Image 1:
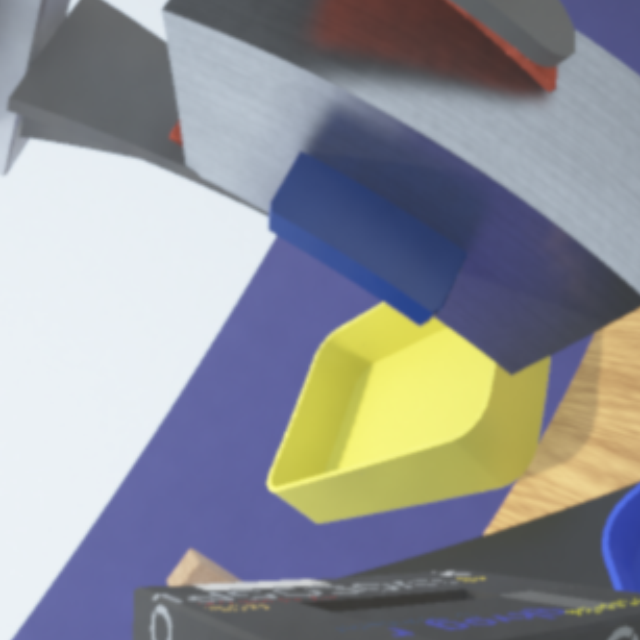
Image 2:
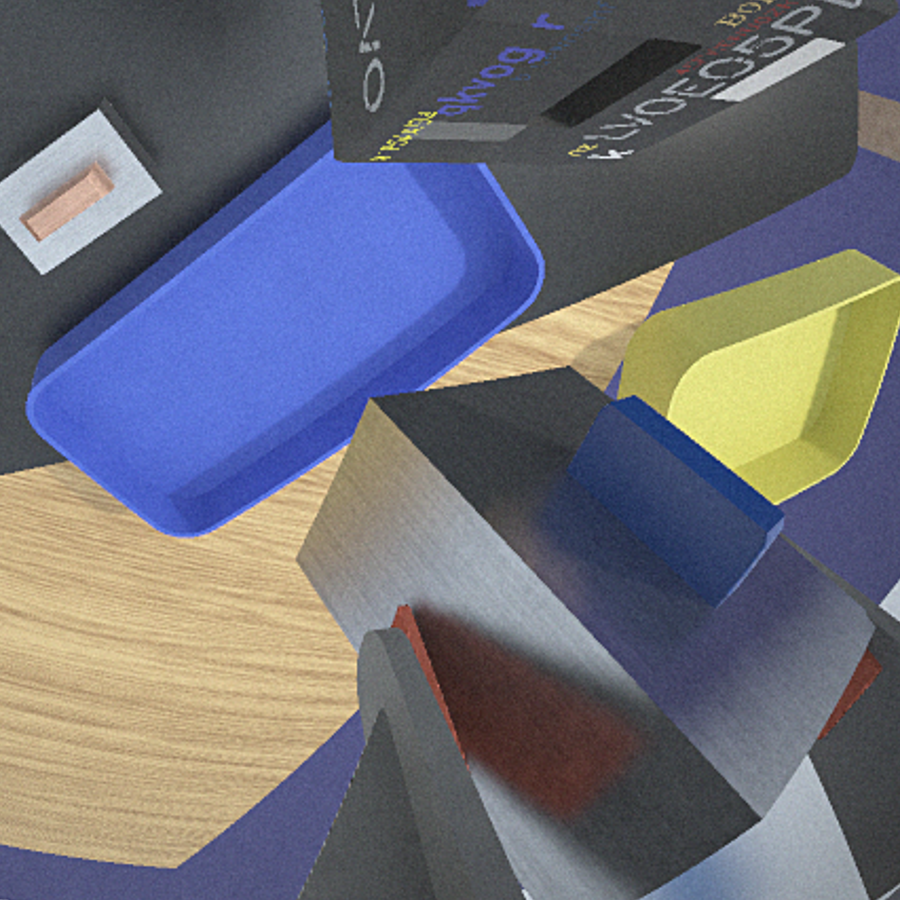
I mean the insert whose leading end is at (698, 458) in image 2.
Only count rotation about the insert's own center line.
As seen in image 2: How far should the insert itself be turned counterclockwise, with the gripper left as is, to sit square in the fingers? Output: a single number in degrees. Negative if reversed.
-20
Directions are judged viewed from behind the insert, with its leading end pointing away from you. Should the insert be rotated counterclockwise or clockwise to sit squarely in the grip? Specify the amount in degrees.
Counterclockwise, 20 degrees
